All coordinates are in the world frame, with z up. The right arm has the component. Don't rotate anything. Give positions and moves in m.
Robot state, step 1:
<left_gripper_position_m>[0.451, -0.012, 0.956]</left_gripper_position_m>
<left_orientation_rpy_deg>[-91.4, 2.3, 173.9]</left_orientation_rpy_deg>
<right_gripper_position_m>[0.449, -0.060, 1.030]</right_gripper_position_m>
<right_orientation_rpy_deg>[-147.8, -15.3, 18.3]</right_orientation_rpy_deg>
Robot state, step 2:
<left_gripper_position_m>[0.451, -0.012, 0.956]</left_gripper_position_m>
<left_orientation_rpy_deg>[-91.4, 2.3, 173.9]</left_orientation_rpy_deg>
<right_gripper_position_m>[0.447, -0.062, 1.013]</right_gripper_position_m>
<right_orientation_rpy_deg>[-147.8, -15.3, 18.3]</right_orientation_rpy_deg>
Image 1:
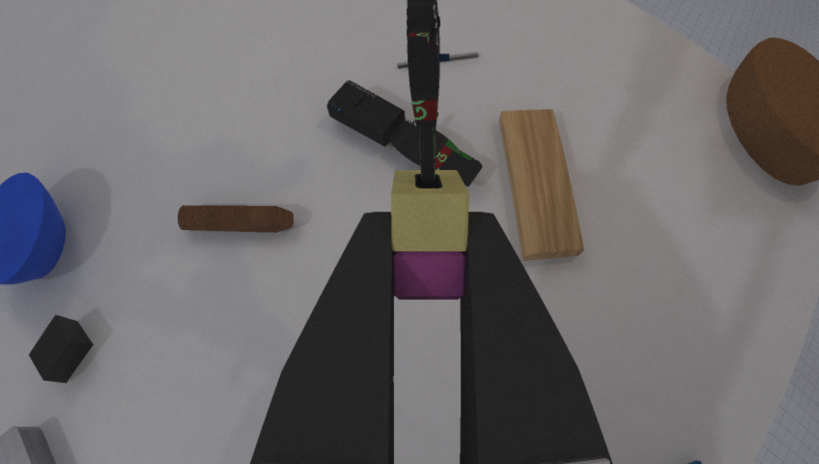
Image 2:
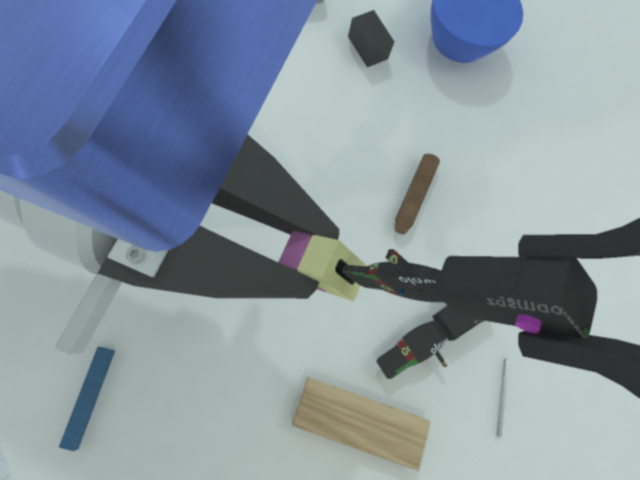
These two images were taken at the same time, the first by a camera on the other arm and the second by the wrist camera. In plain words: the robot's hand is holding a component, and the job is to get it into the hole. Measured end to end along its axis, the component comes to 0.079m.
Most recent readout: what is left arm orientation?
[-91.4, 2.3, 173.9]
